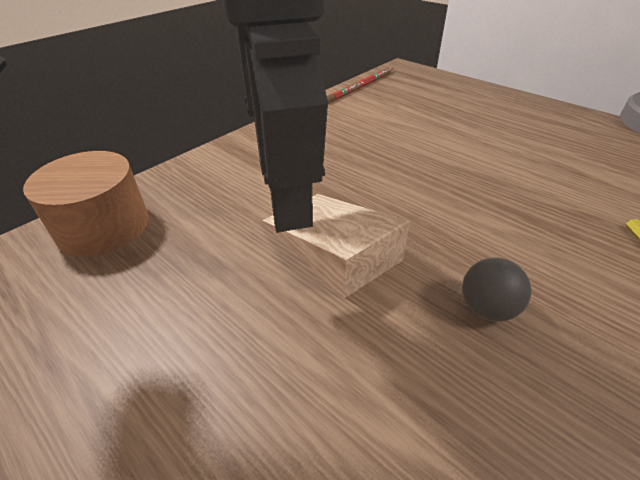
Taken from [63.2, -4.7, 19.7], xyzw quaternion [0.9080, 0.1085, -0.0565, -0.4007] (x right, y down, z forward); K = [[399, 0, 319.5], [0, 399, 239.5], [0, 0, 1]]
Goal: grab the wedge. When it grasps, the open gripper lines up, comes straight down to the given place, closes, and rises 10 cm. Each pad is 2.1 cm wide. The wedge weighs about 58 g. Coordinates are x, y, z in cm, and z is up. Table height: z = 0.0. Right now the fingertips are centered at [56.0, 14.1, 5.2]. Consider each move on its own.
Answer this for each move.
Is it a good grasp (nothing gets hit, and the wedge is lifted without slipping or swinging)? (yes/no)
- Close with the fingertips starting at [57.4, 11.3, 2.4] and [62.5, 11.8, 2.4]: no
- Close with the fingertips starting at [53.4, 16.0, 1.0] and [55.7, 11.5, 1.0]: no
